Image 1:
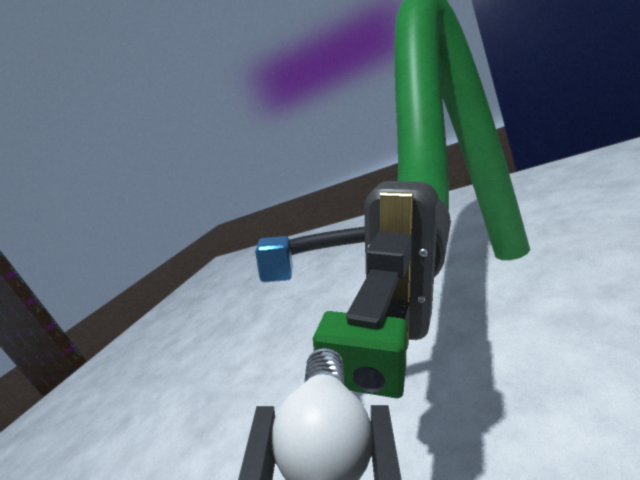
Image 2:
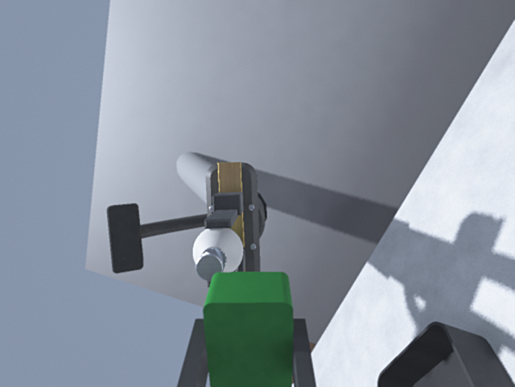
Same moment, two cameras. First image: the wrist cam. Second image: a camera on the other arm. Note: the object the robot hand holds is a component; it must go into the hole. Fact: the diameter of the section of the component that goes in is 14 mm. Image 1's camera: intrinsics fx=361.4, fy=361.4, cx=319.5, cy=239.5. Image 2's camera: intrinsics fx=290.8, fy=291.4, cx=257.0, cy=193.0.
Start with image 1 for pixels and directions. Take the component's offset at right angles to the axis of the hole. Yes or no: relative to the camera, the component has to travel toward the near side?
No

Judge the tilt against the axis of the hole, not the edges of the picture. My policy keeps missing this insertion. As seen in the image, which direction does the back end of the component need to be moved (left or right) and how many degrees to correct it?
Left, 13.4 degrees

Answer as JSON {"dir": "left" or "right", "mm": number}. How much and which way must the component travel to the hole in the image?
{"dir": "right", "mm": 19}

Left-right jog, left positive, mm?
-19 mm

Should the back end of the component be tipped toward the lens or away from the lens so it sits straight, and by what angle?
Away from the lens, 4.5°

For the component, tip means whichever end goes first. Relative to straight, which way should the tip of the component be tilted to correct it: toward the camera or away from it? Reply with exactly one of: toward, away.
toward
